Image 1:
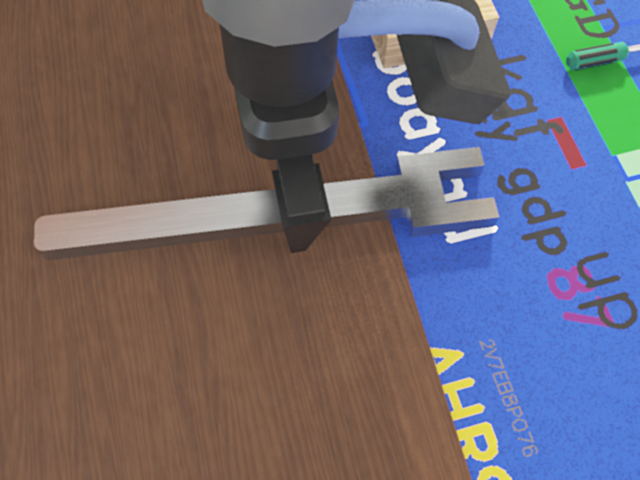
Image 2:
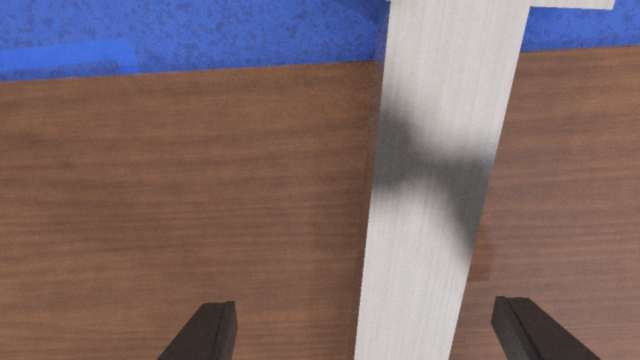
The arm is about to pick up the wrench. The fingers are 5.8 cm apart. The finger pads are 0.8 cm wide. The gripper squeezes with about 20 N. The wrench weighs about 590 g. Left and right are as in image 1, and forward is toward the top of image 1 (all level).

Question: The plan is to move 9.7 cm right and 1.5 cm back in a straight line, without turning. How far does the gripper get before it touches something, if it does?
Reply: About 6.7 cm
